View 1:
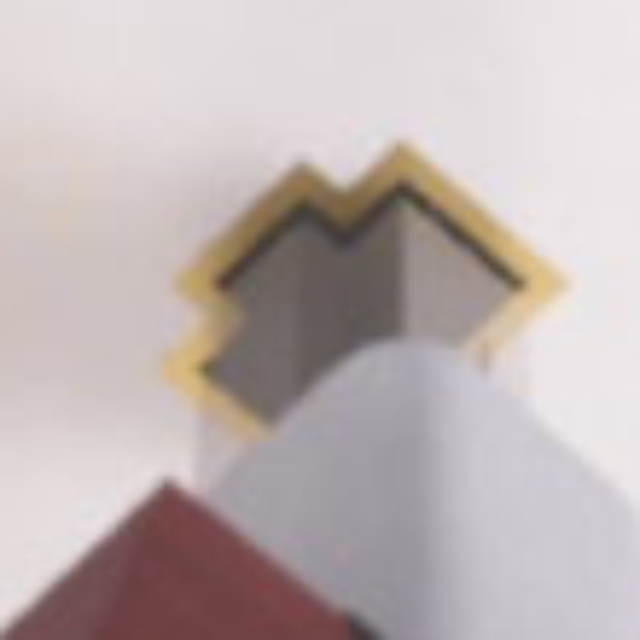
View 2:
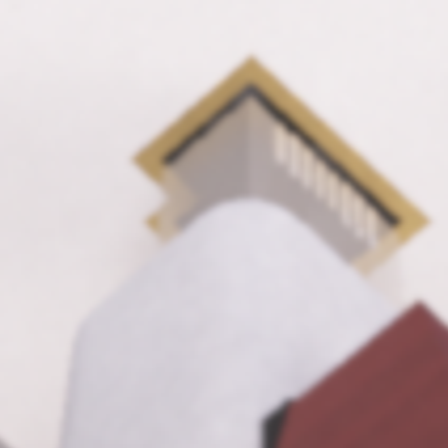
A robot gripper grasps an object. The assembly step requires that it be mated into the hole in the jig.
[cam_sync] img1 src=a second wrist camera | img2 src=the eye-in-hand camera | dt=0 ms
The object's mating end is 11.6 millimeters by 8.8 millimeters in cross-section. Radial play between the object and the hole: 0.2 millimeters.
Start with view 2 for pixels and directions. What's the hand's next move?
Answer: It's lined up and straight, so push it straight in.
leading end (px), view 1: (362, 339)
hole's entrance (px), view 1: (361, 326)
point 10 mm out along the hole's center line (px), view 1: (360, 479)
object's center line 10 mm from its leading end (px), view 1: (361, 494)
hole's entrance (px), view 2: (281, 190)
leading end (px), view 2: (280, 200)
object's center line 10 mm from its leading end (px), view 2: (281, 312)
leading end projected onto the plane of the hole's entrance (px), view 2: (280, 189)
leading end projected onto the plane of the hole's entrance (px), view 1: (362, 325)

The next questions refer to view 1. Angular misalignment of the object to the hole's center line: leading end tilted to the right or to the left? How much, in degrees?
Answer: 0°
